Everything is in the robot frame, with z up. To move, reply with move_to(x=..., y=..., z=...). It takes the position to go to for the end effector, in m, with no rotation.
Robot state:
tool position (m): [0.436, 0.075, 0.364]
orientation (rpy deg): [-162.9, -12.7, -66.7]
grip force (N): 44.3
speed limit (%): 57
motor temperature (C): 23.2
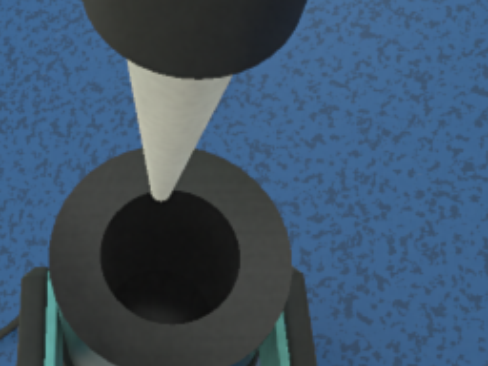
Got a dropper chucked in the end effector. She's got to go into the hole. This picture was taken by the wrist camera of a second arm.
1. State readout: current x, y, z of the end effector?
[0.436, 0.075, 0.364]
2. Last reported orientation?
[-162.9, -12.7, -66.7]
